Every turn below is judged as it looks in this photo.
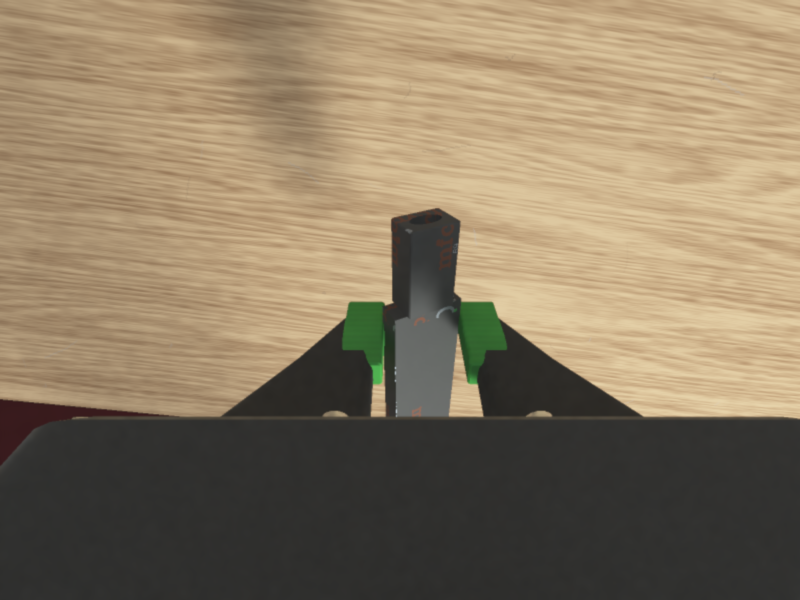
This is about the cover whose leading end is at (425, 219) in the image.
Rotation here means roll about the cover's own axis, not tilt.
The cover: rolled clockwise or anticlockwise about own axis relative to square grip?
anticlockwise

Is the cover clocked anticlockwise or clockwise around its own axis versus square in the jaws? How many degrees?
anticlockwise, 29°
